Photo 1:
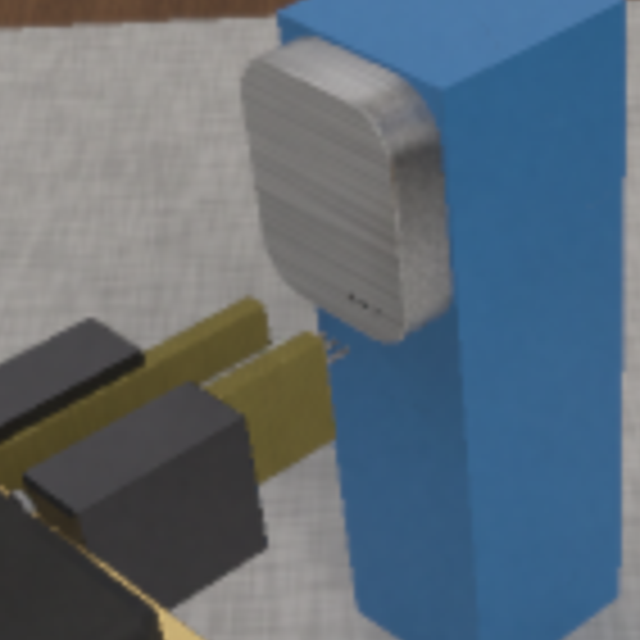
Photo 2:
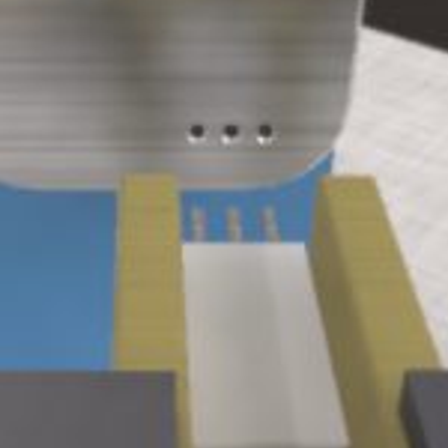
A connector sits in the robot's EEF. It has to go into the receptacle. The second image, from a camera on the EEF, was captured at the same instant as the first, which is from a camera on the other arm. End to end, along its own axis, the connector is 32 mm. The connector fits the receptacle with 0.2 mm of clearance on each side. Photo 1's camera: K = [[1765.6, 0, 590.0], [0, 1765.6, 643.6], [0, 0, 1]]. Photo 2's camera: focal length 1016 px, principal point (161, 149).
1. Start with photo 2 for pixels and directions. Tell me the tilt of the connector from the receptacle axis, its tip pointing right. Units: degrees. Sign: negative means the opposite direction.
0.0
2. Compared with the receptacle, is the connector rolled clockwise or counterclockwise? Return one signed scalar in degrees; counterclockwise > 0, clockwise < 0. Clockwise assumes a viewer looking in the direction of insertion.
0.0
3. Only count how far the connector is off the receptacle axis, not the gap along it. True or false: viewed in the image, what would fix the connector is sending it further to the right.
True
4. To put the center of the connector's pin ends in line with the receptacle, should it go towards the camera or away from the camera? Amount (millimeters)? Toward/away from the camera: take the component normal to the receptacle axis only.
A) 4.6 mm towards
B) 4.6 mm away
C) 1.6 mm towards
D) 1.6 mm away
A
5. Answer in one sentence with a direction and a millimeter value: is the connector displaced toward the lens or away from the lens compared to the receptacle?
It is displaced 4.6 mm away from the lens.
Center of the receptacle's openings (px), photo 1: (363, 305)
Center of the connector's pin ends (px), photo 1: (335, 342)
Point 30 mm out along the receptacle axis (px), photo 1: (242, 374)
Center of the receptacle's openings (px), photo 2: (231, 133)
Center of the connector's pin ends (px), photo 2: (232, 213)
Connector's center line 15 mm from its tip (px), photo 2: (245, 312)
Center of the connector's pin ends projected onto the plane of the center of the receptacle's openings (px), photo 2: (227, 172)
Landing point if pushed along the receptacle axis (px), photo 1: (365, 325)
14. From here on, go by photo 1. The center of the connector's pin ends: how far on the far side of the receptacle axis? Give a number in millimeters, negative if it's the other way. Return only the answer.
+3.3
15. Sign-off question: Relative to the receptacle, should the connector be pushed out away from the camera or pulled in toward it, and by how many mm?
In toward the camera, 3.3 mm
